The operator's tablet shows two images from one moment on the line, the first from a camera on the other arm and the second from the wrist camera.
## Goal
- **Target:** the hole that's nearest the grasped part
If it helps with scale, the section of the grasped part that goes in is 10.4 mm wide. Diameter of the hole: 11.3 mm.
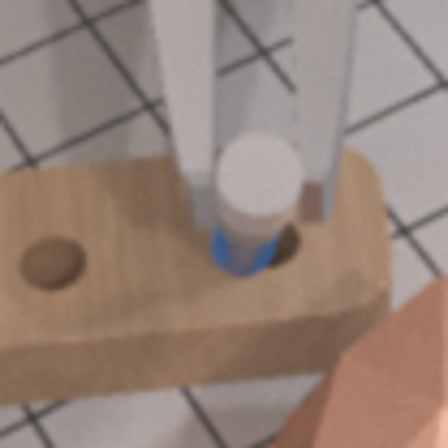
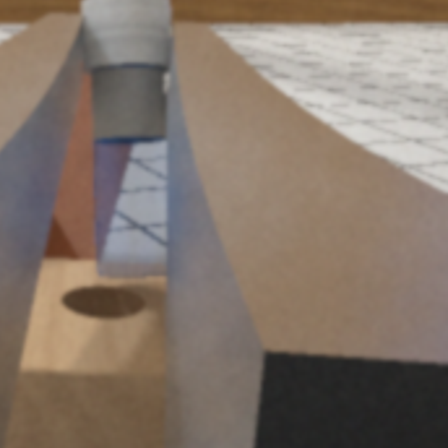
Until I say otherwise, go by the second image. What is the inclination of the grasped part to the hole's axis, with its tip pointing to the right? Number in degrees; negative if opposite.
6

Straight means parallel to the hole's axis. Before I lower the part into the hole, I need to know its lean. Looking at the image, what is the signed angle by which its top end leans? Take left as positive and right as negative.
6°

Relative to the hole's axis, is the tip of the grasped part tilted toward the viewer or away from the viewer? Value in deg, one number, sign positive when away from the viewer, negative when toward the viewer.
-20

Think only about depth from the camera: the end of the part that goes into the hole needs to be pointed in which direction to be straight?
Away from the camera

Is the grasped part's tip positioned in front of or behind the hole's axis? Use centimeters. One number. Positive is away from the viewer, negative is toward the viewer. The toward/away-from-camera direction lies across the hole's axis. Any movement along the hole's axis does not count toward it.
0.31

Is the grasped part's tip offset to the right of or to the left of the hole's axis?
Right
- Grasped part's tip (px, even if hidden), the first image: (242, 248)
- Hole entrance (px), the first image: (266, 241)
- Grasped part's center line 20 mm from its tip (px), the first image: (251, 212)
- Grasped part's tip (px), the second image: (134, 276)
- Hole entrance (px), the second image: (103, 301)
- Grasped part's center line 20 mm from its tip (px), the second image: (129, 130)
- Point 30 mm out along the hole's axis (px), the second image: (117, 82)
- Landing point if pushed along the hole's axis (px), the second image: (133, 294)
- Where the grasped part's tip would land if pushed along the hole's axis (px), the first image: (243, 257)
